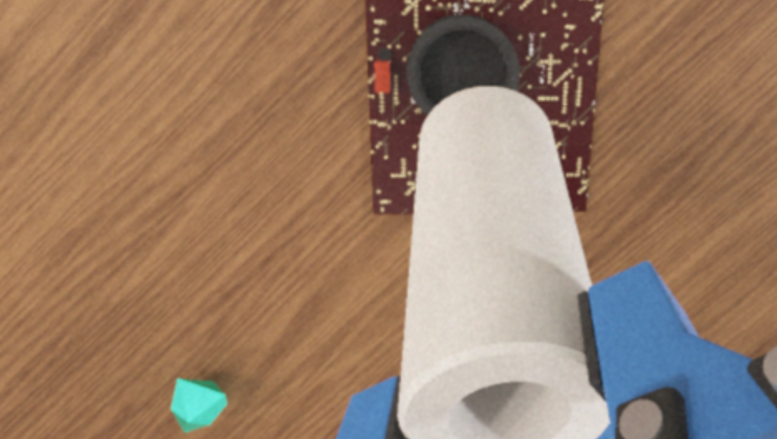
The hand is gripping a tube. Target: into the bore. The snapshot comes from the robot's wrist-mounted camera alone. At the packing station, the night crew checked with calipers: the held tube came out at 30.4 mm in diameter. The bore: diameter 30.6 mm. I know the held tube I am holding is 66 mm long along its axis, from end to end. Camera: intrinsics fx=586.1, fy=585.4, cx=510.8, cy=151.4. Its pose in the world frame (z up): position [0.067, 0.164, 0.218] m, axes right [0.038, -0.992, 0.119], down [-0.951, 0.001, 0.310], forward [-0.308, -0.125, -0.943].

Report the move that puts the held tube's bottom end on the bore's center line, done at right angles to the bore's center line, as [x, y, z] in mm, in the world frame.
[2.2, 2.0, 0.0]
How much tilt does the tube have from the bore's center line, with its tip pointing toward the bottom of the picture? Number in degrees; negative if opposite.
-17
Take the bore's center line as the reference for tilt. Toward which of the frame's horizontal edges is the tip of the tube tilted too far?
Toward the top edge
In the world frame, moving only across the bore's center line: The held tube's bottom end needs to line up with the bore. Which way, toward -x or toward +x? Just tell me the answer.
+x
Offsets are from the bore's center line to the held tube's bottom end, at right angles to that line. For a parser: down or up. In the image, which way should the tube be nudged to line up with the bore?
up
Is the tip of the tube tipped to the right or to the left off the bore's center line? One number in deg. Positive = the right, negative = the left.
2
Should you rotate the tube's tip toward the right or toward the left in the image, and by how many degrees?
Toward the left, 2°
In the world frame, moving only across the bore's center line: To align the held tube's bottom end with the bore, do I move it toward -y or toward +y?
+y
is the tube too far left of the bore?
no
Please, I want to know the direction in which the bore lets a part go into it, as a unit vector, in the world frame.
[0.00, 0.00, -1.00]
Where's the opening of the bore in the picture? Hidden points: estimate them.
(463, 74)
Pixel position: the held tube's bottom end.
(486, 144)
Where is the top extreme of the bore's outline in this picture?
(462, 30)
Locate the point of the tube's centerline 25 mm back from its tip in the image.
(492, 217)
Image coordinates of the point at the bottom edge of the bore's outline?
(465, 117)
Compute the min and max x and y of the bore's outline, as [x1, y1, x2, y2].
[419, 30, 507, 116]
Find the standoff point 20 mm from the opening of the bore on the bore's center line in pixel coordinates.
(466, 86)
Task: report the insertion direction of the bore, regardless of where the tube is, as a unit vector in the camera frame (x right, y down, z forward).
[-0.12, -0.31, 0.94]
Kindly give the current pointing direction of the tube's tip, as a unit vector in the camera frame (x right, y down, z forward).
[-0.08, -0.57, 0.82]
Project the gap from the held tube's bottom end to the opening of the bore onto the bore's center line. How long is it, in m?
Hard to tell from nearly end-on: about 0.0630 to 0.0840 m. A side view would settle it.
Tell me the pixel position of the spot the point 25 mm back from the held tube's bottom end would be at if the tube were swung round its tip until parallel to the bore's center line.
(497, 184)
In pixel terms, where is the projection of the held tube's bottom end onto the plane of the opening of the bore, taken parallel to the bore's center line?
(469, 81)
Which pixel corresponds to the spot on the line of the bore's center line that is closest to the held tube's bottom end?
(478, 135)
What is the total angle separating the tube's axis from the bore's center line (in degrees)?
17 degrees
